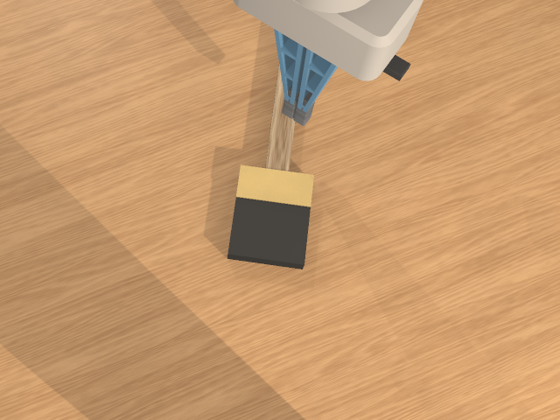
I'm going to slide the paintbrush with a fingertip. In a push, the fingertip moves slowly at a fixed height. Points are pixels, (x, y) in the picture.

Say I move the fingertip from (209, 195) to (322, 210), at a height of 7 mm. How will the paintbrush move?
It slides, and turns counterclockwise by about 35° (seen from above).
